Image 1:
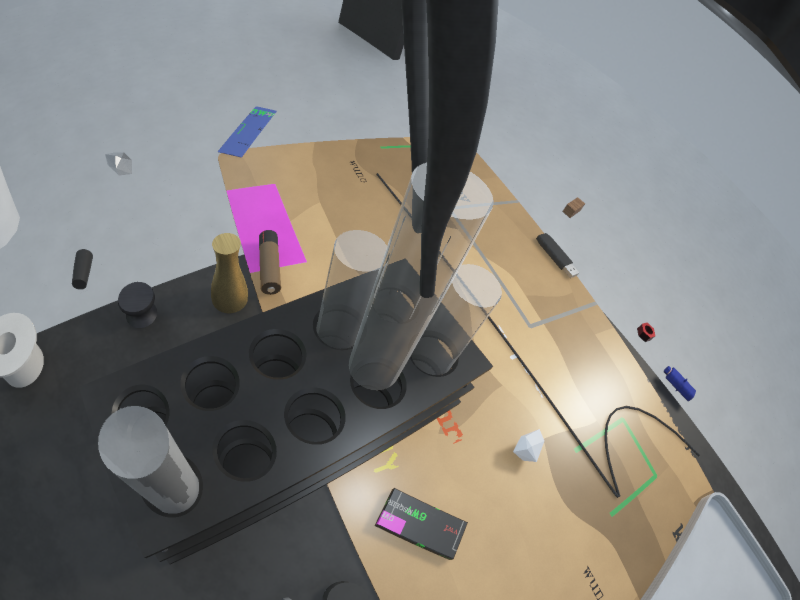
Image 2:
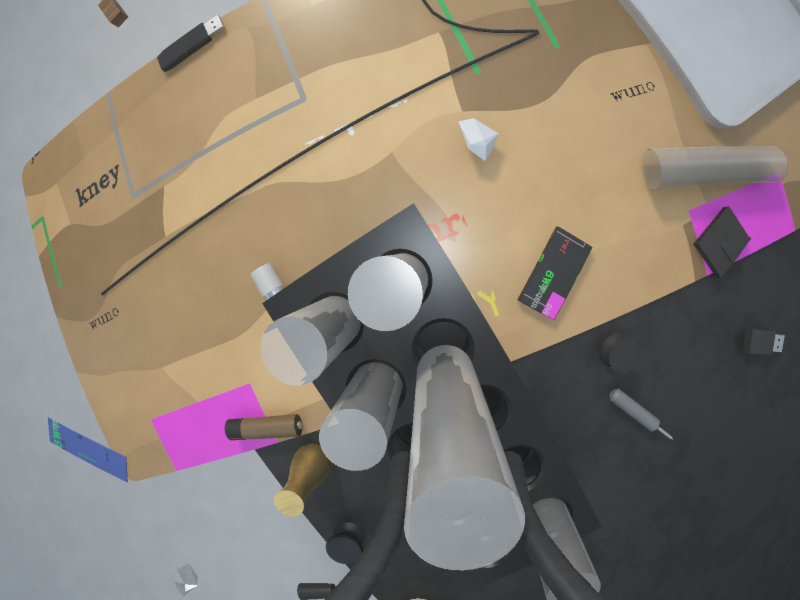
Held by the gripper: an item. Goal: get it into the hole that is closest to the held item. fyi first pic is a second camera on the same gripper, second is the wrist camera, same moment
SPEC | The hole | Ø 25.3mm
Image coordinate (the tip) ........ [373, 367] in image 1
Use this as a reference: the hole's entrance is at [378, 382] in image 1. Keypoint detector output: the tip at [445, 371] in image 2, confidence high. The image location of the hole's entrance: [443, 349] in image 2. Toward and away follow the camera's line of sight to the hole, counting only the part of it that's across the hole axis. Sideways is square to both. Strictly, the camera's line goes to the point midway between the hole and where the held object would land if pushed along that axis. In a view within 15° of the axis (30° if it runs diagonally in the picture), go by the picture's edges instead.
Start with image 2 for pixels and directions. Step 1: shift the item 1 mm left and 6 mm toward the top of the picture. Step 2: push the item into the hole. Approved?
Yes. It's already straight, so go ahead.
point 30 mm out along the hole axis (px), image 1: [393, 353]
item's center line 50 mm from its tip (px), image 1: [400, 307]
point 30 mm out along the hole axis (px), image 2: [444, 366]
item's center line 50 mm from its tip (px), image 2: [451, 416]
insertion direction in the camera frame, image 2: [0.10, -0.12, 0.99]
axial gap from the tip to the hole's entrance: 17 mm
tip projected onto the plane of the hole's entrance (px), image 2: [444, 362]
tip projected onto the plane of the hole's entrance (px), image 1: [366, 382]
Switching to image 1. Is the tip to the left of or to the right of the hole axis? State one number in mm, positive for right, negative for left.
-5
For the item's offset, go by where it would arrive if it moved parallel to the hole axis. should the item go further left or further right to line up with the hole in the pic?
further right
